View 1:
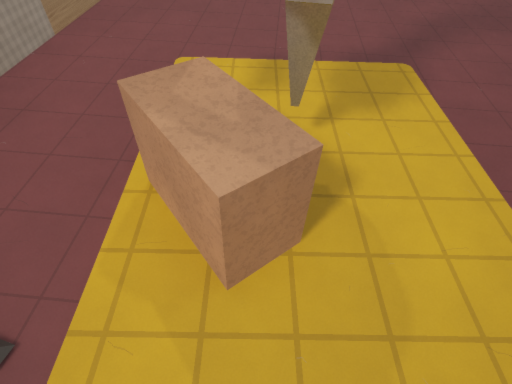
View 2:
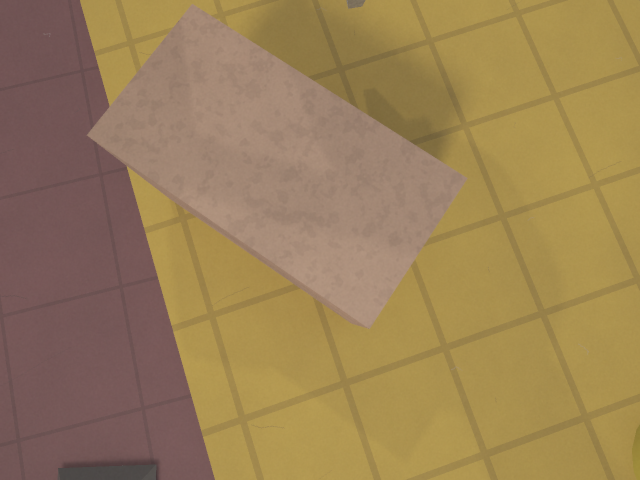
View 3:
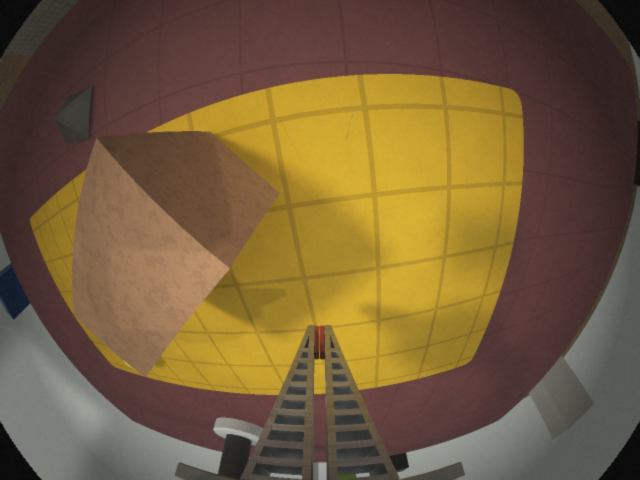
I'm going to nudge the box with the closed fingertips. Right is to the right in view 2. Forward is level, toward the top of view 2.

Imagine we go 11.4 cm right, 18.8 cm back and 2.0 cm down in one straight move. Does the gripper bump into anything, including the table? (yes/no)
no
